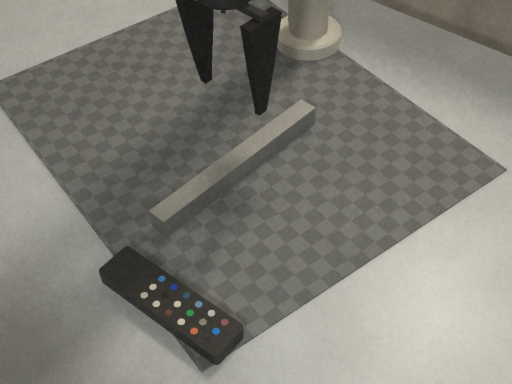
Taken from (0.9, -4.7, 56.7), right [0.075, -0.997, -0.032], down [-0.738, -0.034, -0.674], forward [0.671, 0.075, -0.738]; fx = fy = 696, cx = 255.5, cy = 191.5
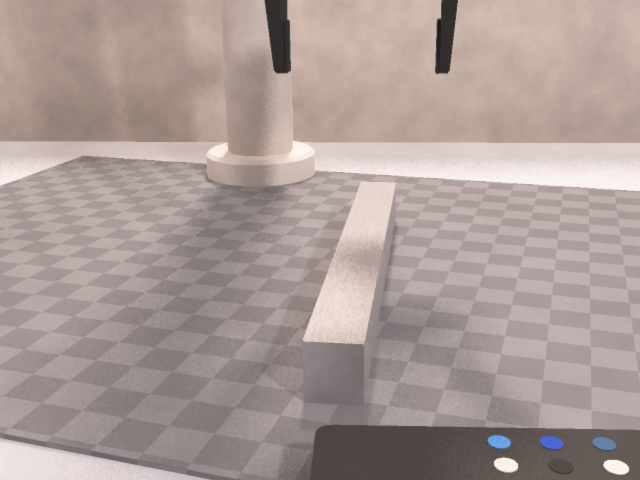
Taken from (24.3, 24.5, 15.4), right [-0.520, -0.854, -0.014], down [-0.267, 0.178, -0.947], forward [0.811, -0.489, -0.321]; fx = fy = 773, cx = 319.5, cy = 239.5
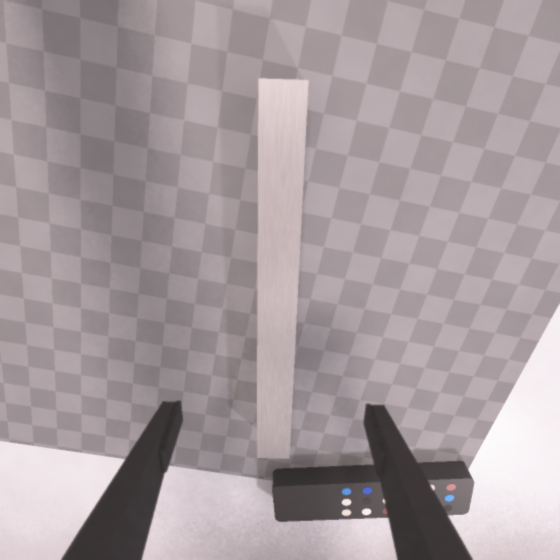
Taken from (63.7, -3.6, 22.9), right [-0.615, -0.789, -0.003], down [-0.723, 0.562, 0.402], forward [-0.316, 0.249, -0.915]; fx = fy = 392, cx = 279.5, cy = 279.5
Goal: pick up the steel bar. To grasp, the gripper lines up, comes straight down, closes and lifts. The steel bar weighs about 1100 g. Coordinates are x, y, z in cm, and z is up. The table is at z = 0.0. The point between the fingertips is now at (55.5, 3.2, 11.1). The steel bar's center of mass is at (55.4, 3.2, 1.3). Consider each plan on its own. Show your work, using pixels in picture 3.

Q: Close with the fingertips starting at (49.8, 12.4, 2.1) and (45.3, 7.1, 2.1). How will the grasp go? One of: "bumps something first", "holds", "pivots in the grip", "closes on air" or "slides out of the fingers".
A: Open fingertips: (222, 433) and (323, 437)
Their height above the table: 2.1 cm
Way in: clear.
The fingers overlap it by 0.4 cm from their tips.
Width at the pads: 2.2 cm
Once gripped, the pads press on it head-on.
Weight: about 1100 g
Center of mass: (277, 298), 10.2 cm horizontally from the middle of where it's gripped
That's more twist than the pads can resist.
Answer: pivots in the grip

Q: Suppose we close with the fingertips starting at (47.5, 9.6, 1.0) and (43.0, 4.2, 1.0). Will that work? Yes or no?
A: Open fingertips: (274, 422) and (371, 426)
Their height above the table: 1.0 cm
Way in: a finger hits the steel bar at (272, 433).
Answer: No

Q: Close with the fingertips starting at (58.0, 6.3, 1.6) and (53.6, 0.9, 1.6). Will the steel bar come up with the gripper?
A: Open fingertips: (210, 299) and (325, 301)
Their height above the table: 1.6 cm
Way in: clear.
The fingers overlap it by 1.0 cm from their tips.
Width at the pads: 2.3 cm
Once gripped, the pads press on it head-on.
Weight: about 1100 g
Center of mass: (277, 298), 0.0 cm horizontally from the middle of where it's gripped
The pads can hold that.
Answer: Yes.

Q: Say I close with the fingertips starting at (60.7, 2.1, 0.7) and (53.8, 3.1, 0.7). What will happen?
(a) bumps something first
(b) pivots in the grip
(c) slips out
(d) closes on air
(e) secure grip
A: Open fingertips: (235, 219) and (294, 312)
Their height above the table: 0.7 cm
Way in: a finger hits the steel bar at (295, 329).
Answer: a
